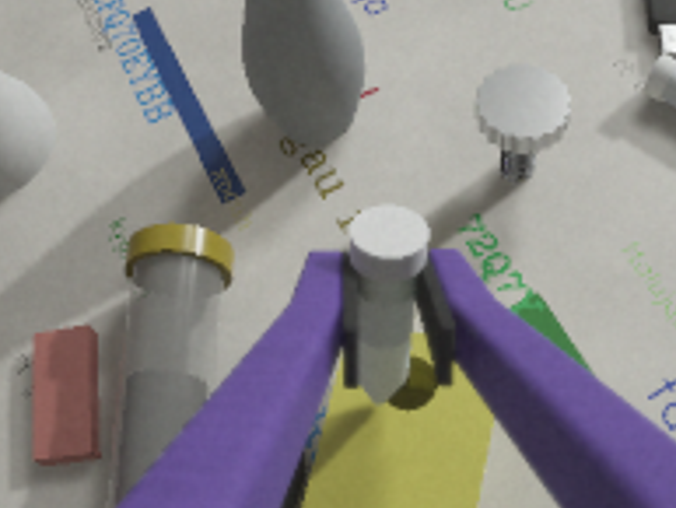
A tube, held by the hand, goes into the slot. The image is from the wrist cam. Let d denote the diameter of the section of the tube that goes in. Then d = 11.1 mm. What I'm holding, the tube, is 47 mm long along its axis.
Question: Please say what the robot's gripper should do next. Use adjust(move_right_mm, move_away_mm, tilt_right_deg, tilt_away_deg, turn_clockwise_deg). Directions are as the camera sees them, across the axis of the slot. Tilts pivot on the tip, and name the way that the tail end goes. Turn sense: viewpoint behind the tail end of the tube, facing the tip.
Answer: adjust(6.8, 3.1, -10, -17, 0)
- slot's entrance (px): [408, 382]
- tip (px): [378, 399]
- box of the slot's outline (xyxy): [378, 355, 437, 410]
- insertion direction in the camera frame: [0.09, 0.45, 0.89]
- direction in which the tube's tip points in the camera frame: [-0.04, 0.71, 0.70]
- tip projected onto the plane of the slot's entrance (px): [379, 402]
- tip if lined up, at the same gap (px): [407, 379]
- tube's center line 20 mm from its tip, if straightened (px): [369, 366]
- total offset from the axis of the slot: 0.0074 m
